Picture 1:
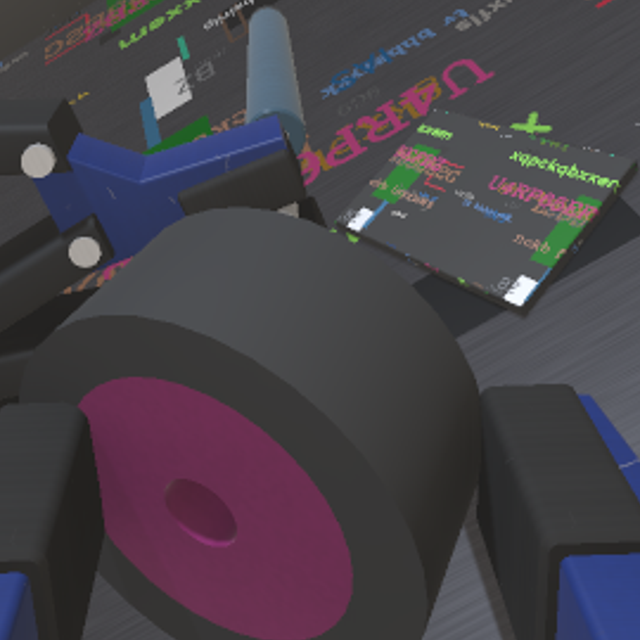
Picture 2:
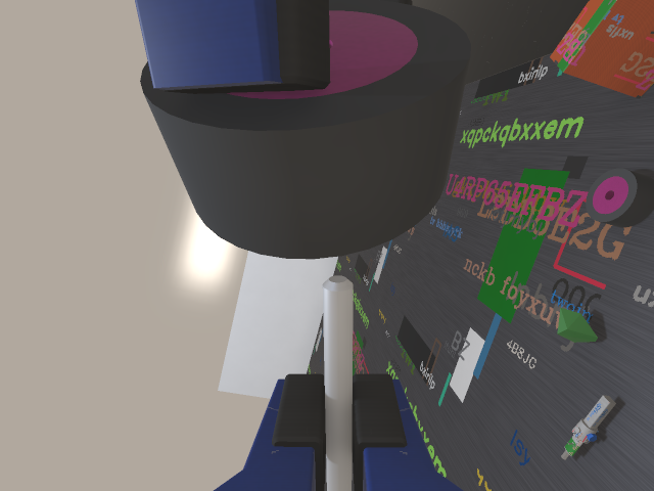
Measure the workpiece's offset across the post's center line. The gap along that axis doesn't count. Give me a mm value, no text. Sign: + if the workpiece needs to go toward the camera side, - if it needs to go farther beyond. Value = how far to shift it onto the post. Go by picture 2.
1.2
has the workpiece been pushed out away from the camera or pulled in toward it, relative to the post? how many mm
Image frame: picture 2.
pushed out away from the camera, 1.2 mm
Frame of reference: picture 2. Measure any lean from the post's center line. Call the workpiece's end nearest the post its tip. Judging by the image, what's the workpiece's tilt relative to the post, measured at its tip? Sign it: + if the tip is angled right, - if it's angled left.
4°
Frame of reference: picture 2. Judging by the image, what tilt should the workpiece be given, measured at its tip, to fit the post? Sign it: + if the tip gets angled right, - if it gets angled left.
-4°
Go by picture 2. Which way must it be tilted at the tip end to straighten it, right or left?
left
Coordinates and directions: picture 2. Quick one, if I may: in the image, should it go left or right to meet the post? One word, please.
right
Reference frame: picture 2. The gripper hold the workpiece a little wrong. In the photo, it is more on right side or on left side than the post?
Left side
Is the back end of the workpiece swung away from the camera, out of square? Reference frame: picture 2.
No
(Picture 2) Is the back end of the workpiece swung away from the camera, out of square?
No
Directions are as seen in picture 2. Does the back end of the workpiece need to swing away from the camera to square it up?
Yes
